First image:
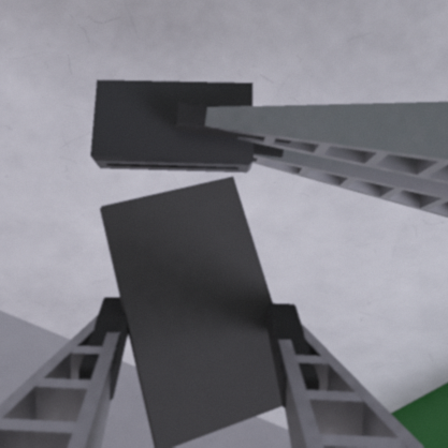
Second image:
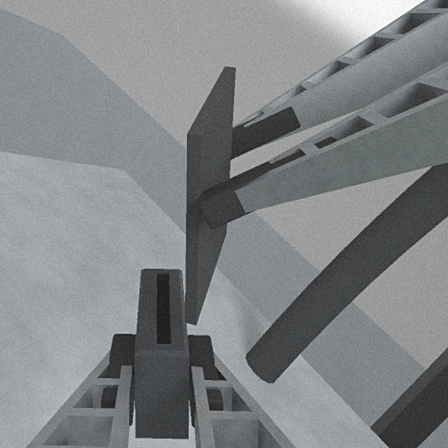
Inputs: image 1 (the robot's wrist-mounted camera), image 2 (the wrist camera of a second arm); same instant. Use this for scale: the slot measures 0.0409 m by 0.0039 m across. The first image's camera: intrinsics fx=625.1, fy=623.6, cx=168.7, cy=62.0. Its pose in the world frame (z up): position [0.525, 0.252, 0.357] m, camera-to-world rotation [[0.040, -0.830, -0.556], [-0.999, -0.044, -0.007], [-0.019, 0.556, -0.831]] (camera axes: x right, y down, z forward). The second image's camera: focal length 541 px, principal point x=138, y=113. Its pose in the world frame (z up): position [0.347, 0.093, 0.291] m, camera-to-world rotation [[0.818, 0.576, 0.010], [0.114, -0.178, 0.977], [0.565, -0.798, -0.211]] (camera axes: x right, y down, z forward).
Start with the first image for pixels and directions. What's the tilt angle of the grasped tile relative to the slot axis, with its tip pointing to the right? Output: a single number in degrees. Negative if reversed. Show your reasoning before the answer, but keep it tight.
Tip at x=168, y=191
50 mm back along its center line: x=219, y=379
If it were straight, that would be at x=160, y=386
The difference has a component of 58.3 px to the right
At about 3.88 px/mm, that's 58.3 / 3.88 = 15.0 mm
Its back end leans asin(15.0 / 50) = 17° that way, so its tip points to the left
So: -17
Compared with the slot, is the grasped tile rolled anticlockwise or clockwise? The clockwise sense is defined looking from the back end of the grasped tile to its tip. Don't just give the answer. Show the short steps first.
Across its tip, its midline runs from x=100, y=207 to x=231, y=177
Matched to the slot, that would run from x=100, y=210 to x=235, y=172
So it's rolled about 18° clockwise
So: Clockwise
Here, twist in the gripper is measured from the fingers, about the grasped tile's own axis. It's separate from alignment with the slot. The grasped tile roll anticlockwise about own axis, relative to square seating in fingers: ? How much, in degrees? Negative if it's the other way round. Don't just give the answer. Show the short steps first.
Across its tip, its midline runs from x=100, y=207 to x=231, y=177
Square in the fingers, that would run from x=100, y=210 to x=235, y=172
So it's rolled about 18° clockwise
So: -18
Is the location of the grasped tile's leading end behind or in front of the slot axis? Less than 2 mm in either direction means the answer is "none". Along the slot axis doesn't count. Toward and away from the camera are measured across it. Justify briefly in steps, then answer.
The first image: tip at x=168, y=191, slot at x=172, y=166
The second image: tip at x=207, y=274, slot at x=163, y=303
Let g be the gap along the axis, d the offset away from the first image's camera, and s the offset to the right in the first image
s ≈ -0.9 mm
In the first image it looks 7.1 mm out along the axis: 0.98 g + 0.2 d = 7.1
In the second image it looks 13.7 mm across the axis (right is positive): -1.0 d - 0.05 s = 13.7
Solving: g = 10.0 mm, d = -13.7 mm
So: In front
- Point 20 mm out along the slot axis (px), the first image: x=169, y=232
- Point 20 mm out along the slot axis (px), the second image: x=163, y=243
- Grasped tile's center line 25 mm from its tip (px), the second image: x=210, y=208
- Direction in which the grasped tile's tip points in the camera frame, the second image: [0.03, 0.89, 0.46]
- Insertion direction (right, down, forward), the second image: [0.01, 0.98, 0.18]
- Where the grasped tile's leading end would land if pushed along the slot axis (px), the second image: x=207, y=304
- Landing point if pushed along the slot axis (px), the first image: x=169, y=157
